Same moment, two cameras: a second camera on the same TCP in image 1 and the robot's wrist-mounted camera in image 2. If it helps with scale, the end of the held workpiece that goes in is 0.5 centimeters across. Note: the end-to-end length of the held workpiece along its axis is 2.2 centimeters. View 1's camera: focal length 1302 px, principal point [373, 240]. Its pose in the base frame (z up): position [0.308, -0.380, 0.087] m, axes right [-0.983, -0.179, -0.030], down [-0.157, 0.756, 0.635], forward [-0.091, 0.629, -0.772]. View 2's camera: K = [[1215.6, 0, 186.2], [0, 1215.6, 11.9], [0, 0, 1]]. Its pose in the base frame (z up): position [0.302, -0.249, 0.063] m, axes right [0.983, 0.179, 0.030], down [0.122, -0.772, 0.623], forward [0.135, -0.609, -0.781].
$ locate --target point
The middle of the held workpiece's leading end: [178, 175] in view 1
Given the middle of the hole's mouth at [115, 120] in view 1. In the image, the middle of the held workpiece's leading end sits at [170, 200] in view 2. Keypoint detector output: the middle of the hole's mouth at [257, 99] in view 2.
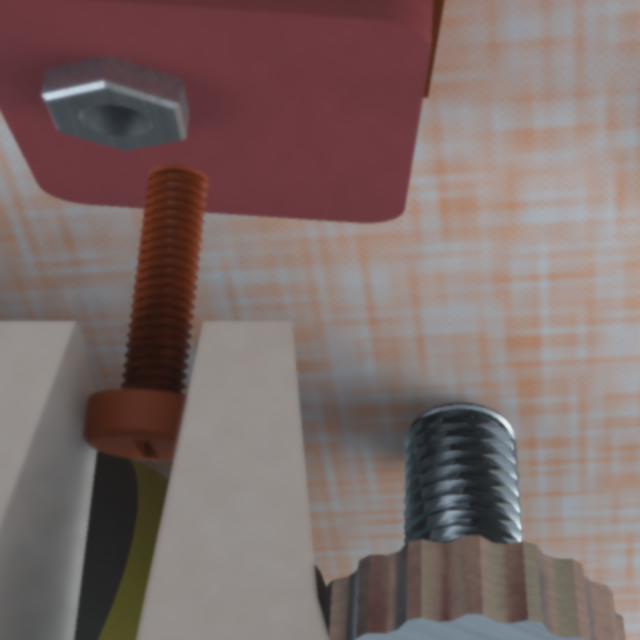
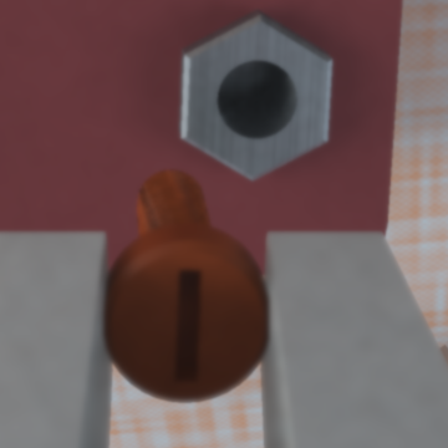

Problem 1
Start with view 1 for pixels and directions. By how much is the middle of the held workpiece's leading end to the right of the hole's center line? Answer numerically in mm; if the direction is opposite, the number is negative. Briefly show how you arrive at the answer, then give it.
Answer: Tip at [178, 175], hole at [115, 120]
Gap along the axis ≈ 7.4 mm
Pushed straight in, it lands at [188, 94]
Its miss has a component of 68.9 px to the right
Scale that way ≈ 11.91 px/mm
Offset = 68.9 / 11.91 = 5.8 mm
=> 5.8

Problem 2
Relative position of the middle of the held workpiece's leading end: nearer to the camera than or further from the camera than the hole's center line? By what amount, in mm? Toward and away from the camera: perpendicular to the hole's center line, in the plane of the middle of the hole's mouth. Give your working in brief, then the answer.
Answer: View 1: tip at [178, 175], hole at [115, 120]
View 2: tip at [170, 200], hole at [257, 99]
Let g be the gap along the axis, d the offset away from view 1's camera, and s the offset to the right in view 1
s ≈ 5.8 mm
In view 1 it looks 3.6 mm out along the axis: 0.91 g + 0.42 d - 0.01 s = 3.6
In view 2 it looks 3.7 mm out along the axis: 0.25 g - 0.75 d - 0.61 s = 3.7
Solving: g = 7.3 mm, d = -7.2 mm
=> Nearer, 7.2 mm
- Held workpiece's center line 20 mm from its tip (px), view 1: [149, 417]
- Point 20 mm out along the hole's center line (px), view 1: [84, 340]
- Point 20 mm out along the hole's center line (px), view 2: [293, 171]
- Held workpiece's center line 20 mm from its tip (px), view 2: [185, 308]
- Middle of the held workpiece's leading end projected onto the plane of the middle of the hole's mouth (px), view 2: [166, 172]
